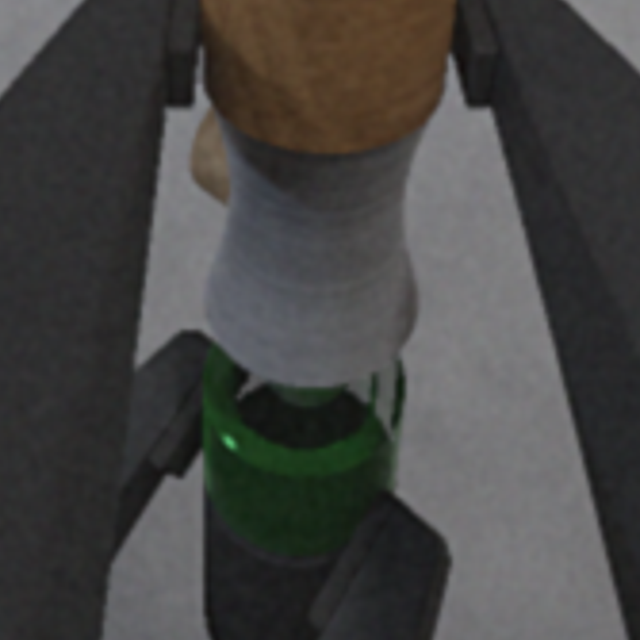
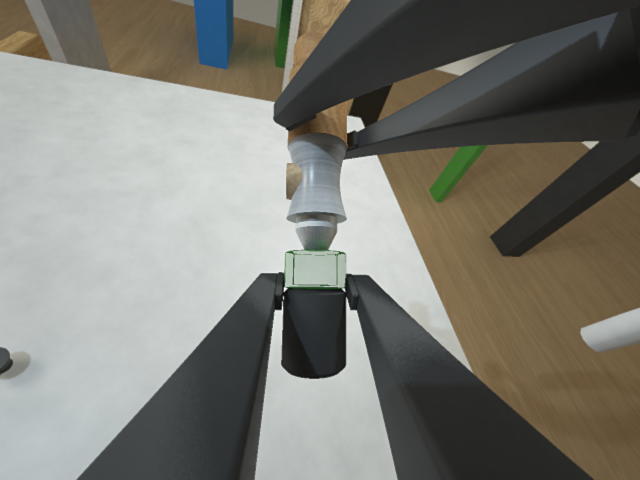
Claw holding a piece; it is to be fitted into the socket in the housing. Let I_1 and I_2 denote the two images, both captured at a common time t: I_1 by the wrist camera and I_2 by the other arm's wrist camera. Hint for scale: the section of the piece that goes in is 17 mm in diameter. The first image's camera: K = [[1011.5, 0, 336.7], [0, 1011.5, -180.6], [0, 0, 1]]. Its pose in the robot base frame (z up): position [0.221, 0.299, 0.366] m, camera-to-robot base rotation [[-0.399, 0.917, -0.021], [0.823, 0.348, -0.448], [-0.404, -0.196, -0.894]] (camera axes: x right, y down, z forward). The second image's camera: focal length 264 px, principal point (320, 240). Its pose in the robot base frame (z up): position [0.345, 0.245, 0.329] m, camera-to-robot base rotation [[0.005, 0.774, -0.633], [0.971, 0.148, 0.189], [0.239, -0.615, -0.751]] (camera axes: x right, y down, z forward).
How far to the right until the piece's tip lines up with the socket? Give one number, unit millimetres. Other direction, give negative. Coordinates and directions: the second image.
0
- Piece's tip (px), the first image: (307, 370)
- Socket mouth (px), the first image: (304, 375)
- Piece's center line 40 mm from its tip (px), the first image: (322, 99)
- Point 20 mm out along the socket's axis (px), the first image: (311, 250)
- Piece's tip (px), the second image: (316, 250)
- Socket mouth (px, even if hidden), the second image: (315, 252)
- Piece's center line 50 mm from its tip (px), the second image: (317, 135)
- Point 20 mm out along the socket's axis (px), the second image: (316, 204)
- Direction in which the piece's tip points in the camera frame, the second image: [-0.01, 0.99, -0.15]
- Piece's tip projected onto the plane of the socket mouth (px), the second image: (316, 252)
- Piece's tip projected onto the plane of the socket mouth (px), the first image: (307, 375)
